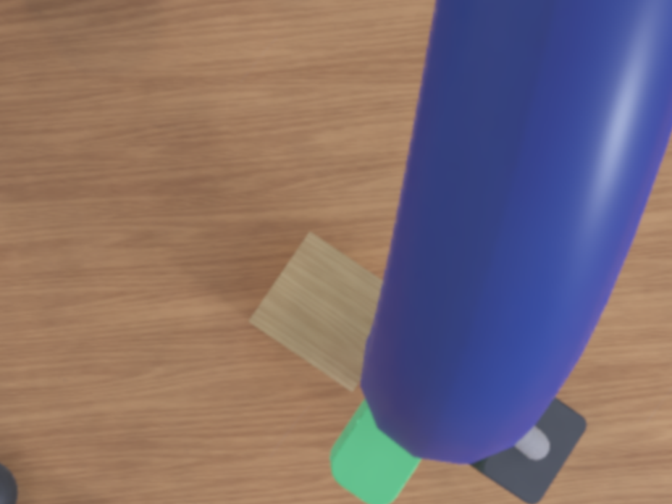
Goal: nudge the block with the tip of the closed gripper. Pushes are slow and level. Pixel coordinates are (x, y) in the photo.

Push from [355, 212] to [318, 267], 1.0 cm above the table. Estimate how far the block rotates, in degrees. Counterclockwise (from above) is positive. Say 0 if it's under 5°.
20
